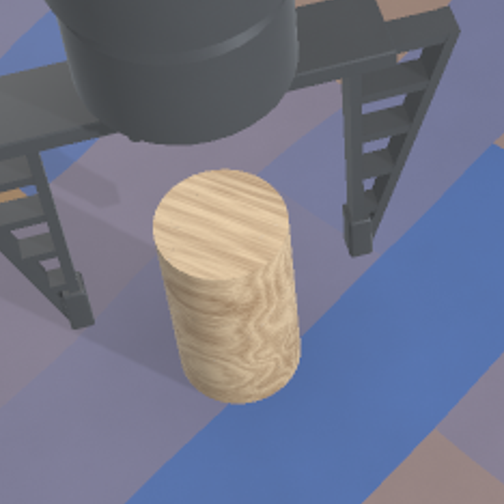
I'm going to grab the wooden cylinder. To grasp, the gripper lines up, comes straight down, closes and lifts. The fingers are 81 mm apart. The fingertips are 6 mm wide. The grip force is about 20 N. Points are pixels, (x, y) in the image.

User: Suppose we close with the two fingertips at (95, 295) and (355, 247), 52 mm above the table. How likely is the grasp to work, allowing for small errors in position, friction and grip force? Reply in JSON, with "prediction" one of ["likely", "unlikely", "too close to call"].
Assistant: {"prediction": "likely"}
